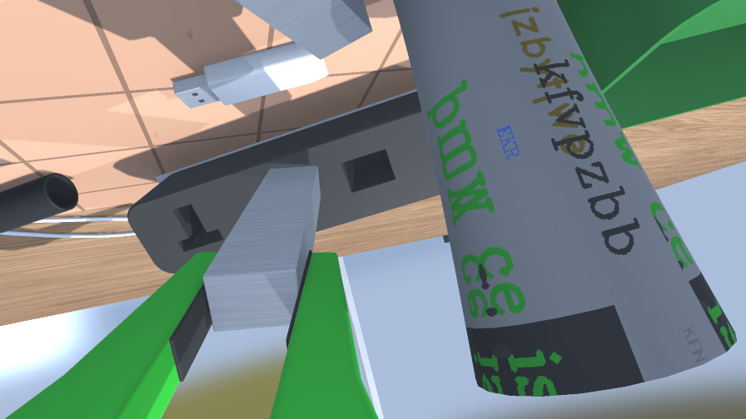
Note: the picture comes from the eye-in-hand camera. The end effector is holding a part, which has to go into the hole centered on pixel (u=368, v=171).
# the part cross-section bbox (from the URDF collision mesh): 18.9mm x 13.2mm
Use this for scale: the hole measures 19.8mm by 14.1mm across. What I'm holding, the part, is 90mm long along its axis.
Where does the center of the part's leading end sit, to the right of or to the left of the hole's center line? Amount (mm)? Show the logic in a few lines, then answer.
Tip at (295, 182), hole at (368, 171)
Gap along the axis ≈ 9.0 mm
Pushed straight in, it lands at (299, 175)
Its miss has a component of 66.1 px to the left
Scale that way ≈ 2.39 px/mm
Offset = 66.1 / 2.39 = 27.7 mm
So: Left, 27.7 mm
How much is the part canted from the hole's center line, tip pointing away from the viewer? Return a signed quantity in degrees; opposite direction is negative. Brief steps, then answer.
If it were straight, the part would be seen about 23° from end-on
It's seen about 17° from end-on
Its back end leans 23 - 17 = 6° toward the viewer, so its tip points away from the viewer
So: 6
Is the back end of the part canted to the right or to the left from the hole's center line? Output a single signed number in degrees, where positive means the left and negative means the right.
-3
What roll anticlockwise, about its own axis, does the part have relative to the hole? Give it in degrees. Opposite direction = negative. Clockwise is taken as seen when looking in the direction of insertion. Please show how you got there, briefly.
Across its tip, its midline runs from (272, 184) to (319, 181)
Matched to the hole, that would run from (273, 190) to (317, 175)
So it's rolled about 16° clockwise
So: -16
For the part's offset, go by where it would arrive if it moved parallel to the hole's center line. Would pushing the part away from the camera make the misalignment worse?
Yes
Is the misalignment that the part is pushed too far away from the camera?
Yes
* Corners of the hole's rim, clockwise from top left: (340, 163), (385, 148), (395, 179), (351, 192)
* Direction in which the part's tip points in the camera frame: [-0.07, -0.33, 0.94]
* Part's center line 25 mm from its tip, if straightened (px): (284, 208)
